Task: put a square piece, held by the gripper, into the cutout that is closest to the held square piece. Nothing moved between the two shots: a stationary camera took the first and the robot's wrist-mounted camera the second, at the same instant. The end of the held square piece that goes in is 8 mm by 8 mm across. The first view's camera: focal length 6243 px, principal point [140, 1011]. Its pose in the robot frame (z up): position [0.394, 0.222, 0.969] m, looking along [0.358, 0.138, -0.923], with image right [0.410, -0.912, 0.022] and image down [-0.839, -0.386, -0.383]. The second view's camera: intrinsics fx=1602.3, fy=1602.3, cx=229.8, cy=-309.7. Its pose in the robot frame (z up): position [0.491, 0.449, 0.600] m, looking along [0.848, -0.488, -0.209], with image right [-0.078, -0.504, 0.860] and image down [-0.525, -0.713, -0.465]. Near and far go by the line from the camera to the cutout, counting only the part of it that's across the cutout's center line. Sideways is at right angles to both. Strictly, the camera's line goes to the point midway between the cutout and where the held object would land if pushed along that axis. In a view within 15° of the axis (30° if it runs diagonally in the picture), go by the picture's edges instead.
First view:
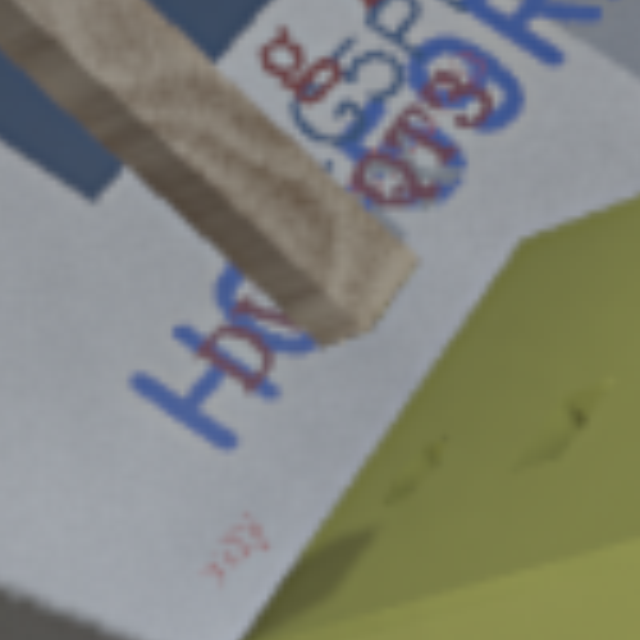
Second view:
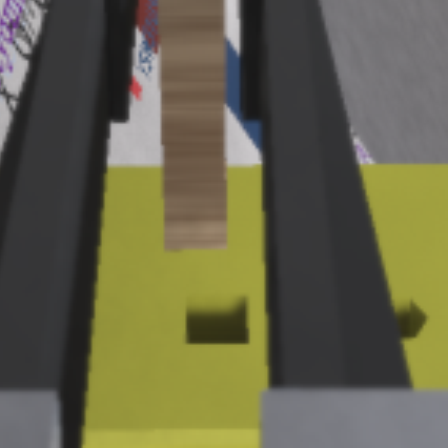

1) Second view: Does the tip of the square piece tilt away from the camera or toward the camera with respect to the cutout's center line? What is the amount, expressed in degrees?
0 degrees

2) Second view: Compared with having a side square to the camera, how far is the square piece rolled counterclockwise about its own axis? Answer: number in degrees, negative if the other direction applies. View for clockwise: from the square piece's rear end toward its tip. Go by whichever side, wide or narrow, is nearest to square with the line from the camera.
-2

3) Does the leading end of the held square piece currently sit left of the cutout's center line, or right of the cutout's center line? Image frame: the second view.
left

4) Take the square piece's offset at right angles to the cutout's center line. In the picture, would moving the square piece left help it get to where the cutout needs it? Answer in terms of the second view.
No

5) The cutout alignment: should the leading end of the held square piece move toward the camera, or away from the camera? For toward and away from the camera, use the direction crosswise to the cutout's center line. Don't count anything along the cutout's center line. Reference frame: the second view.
away

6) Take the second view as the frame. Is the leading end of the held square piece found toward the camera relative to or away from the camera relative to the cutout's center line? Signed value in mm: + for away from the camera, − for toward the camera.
-2

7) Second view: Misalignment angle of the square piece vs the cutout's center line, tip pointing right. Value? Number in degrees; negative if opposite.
0
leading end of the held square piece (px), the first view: [373, 306]
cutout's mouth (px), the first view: [561, 426]
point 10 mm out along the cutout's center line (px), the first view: [476, 346]
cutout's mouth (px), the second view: [216, 319]
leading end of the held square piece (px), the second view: [196, 229]
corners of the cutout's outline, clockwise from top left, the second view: [186, 295], [247, 295], [248, 343], [185, 344]
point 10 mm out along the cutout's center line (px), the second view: [216, 264]
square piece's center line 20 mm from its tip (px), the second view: [194, 108]
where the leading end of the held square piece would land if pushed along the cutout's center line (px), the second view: [198, 333]
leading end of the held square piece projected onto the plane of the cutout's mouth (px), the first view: [530, 453]
